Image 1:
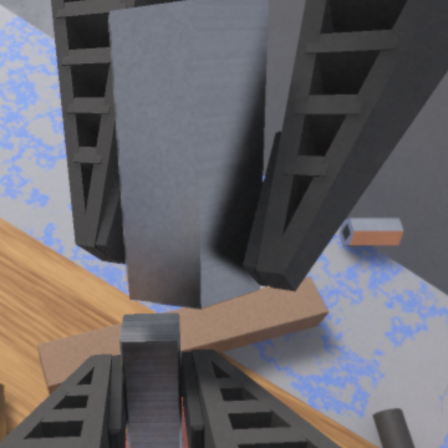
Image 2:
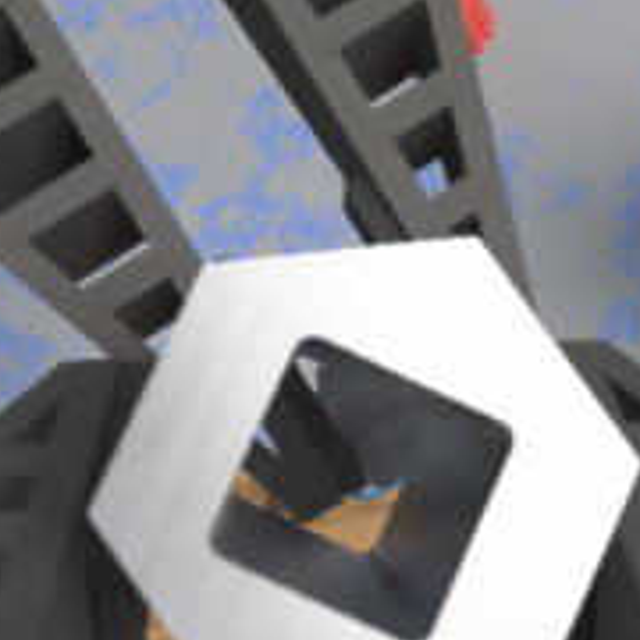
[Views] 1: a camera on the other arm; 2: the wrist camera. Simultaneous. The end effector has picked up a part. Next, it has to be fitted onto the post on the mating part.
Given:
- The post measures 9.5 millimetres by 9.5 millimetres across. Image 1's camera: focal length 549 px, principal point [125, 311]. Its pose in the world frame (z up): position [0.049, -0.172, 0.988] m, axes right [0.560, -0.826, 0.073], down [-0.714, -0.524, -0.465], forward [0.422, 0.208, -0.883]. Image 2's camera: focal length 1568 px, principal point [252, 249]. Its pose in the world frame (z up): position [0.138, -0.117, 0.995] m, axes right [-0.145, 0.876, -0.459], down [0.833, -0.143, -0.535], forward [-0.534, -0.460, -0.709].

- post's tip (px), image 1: [150, 326]
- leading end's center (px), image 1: [189, 283]
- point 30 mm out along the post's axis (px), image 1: [140, 134]
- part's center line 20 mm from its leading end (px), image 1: [186, 152]
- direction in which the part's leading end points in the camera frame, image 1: [0.07, 0.92, 0.39]
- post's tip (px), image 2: [405, 397]
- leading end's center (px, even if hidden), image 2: [330, 453]
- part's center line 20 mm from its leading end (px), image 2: [344, 468]
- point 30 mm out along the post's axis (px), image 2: [432, 366]
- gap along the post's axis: 7 mm
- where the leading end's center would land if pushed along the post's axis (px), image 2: [331, 455]
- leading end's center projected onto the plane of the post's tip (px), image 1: [189, 322]
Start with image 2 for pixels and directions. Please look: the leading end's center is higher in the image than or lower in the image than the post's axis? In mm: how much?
4 mm lower
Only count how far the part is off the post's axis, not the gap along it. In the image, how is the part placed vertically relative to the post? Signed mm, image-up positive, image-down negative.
-4 mm
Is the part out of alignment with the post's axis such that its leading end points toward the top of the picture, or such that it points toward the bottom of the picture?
up
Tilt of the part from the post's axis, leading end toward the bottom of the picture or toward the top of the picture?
up
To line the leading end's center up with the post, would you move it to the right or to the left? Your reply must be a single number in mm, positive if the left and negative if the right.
-5
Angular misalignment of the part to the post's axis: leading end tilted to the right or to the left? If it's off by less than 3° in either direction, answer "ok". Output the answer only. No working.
ok
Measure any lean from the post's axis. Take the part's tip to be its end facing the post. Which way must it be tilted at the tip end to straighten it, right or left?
right
